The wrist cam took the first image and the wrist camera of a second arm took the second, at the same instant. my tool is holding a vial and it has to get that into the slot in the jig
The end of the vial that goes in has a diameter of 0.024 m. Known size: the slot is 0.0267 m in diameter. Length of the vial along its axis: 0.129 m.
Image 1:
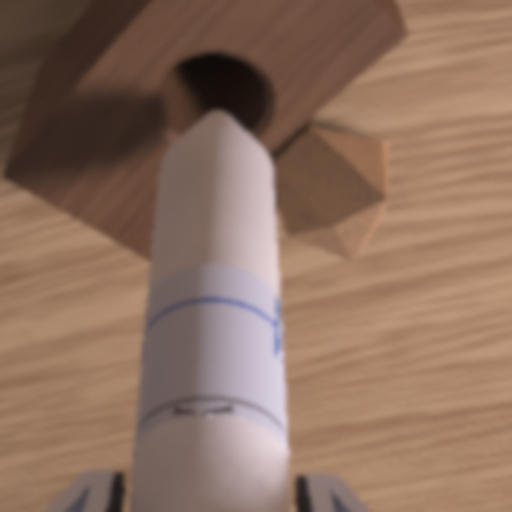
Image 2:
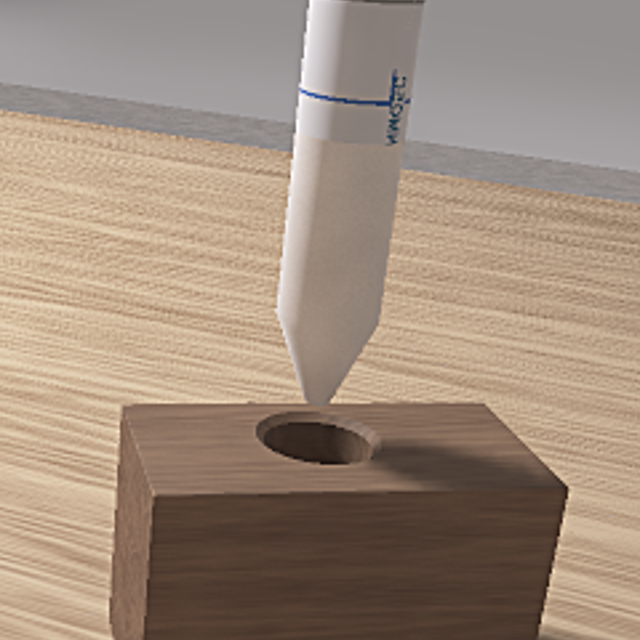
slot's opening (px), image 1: (212, 103)
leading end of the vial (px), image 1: (217, 121)
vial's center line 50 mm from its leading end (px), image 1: (214, 261)
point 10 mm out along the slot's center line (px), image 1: (211, 125)
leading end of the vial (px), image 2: (317, 400)
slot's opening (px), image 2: (318, 436)
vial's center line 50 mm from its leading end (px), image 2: (342, 196)
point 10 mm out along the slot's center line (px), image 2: (323, 398)
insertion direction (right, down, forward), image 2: [-0.07, 0.92, 0.38]
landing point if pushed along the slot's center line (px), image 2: (312, 435)
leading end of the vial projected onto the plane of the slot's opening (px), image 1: (217, 102)

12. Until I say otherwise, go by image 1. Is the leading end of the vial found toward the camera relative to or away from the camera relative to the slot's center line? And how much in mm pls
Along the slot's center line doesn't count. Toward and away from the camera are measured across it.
toward, 0.6 mm
